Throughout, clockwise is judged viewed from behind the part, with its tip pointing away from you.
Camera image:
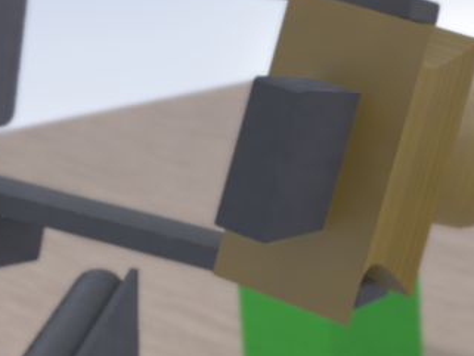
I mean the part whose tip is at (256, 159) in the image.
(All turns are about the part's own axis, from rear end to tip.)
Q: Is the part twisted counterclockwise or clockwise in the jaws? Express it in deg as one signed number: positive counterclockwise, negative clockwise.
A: 6
